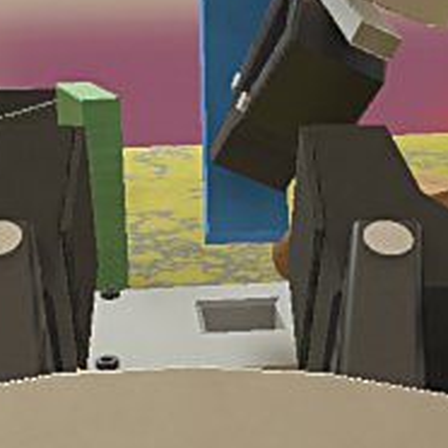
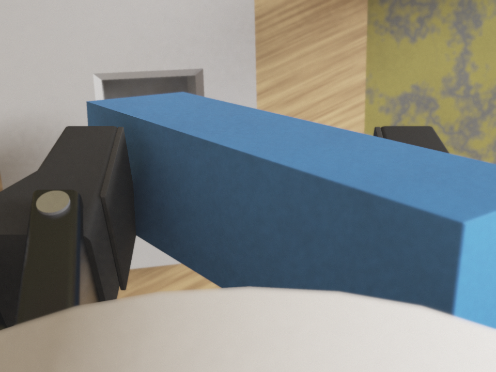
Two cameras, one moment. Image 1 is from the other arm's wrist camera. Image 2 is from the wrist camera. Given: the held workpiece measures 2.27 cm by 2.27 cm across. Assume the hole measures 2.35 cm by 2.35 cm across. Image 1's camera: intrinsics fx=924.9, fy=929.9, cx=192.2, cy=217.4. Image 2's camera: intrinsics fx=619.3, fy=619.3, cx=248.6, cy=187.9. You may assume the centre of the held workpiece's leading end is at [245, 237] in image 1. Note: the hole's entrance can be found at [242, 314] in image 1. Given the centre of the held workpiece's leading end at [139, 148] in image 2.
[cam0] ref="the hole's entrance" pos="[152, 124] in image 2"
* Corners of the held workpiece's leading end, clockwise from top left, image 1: [207, 231], [289, 230], [279, 243], [204, 244]
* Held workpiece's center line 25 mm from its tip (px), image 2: [204, 174]
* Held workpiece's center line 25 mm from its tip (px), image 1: [242, 153]
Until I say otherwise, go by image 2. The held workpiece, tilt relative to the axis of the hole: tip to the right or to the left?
Left
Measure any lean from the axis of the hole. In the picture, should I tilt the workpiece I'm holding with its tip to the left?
No
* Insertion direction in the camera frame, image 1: [0.03, 0.97, 0.26]
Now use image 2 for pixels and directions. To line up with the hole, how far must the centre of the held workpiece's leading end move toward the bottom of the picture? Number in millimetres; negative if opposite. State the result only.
-1
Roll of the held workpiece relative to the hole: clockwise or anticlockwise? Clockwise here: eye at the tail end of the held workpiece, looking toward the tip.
Clockwise
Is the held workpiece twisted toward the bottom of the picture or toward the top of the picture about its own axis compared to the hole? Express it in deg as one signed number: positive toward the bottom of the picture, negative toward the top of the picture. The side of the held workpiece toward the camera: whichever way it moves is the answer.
-2
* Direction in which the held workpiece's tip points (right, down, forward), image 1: [0.02, 0.98, -0.19]
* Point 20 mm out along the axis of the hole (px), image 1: [241, 250]
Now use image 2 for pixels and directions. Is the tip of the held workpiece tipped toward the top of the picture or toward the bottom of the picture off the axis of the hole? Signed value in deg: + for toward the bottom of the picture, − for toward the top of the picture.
-1
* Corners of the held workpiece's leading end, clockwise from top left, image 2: [85, 101], [182, 91], [184, 189], [93, 208]
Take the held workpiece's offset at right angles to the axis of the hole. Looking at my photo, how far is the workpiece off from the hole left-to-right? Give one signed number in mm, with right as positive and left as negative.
-5 mm
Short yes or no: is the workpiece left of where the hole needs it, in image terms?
Yes
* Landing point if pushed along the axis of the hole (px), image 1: [246, 320]
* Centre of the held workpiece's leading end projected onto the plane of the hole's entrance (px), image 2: [134, 127]
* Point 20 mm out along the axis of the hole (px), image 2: [159, 140]
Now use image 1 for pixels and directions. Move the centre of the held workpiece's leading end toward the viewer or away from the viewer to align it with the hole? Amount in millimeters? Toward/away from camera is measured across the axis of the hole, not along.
5 mm away
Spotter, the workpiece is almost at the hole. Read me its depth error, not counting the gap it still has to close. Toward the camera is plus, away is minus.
+5 mm
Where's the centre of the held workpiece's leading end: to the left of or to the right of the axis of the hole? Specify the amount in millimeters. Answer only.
1 mm right
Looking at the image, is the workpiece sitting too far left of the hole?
No
